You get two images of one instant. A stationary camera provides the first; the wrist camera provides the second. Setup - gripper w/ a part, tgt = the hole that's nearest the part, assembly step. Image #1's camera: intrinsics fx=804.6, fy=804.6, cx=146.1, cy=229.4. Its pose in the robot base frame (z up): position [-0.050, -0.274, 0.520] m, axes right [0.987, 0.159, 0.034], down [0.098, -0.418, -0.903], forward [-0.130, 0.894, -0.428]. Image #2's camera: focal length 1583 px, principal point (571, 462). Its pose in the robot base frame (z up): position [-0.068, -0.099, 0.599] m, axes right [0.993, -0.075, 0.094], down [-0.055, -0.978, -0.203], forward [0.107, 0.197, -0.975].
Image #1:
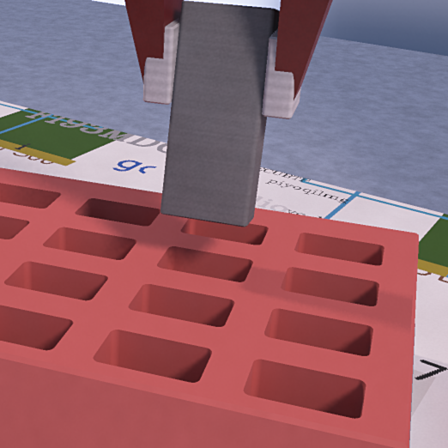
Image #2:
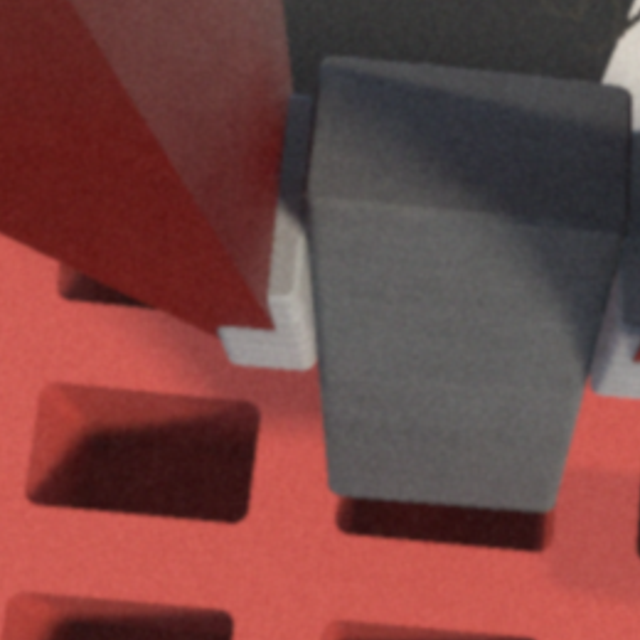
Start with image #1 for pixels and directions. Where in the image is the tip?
(207, 216)
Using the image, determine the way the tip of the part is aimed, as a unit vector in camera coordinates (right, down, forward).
[-0.10, 0.97, 0.24]
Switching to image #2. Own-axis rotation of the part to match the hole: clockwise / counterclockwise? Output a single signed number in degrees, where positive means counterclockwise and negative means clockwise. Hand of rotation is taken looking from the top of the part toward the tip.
-1
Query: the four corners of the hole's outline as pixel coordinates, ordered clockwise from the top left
(346, 411), (561, 432), (551, 554), (332, 533)
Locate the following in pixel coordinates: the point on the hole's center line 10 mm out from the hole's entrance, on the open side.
(450, 465)
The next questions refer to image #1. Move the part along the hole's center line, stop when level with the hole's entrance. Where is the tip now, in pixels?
(204, 261)
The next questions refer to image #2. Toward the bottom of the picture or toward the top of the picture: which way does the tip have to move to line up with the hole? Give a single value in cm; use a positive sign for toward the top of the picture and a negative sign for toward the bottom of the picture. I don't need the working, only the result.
-0.1
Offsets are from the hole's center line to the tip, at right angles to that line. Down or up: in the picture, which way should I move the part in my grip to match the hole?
down
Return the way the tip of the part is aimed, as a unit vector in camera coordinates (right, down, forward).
[-0.11, 0.40, 0.91]
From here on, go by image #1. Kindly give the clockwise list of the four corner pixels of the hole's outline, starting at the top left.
(170, 245), (254, 260), (243, 283), (155, 267)
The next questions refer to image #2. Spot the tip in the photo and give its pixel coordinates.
(446, 447)
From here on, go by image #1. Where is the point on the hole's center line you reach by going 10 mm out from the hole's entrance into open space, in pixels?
(207, 233)
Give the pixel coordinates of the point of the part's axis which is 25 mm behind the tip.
(217, 129)
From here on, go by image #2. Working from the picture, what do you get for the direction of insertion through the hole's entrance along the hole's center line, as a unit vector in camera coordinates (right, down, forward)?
[-0.09, 0.20, 0.97]
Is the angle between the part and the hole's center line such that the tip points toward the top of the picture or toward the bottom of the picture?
Down
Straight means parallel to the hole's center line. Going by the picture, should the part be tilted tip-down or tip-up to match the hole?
tip-up
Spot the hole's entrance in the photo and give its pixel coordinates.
(449, 482)
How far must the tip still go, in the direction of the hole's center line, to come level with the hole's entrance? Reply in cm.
1.5 cm
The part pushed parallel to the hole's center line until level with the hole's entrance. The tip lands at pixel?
(444, 473)
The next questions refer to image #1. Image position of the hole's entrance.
(205, 263)
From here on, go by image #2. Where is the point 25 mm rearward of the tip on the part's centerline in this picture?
(455, 342)
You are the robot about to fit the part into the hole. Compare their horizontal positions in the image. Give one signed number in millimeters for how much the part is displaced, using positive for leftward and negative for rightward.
+1 mm
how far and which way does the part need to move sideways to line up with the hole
1 mm right
